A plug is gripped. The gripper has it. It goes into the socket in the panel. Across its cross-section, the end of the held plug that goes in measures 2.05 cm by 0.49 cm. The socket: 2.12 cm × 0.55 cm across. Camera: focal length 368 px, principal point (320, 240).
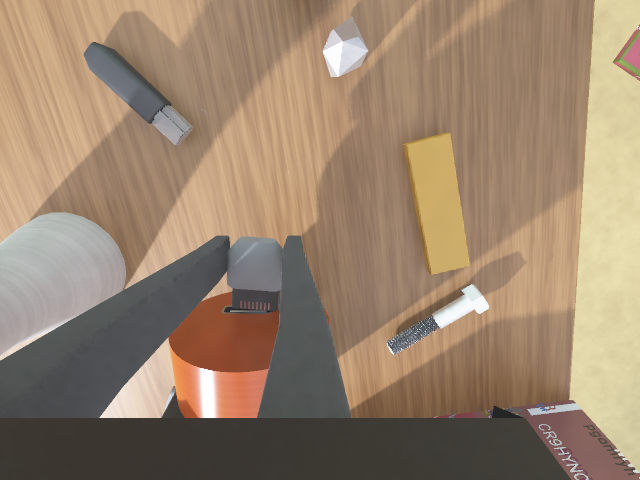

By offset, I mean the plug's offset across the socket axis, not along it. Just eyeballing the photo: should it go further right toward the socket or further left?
It should go further left.
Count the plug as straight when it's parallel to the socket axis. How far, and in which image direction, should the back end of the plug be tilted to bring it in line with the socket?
4.5° to the left
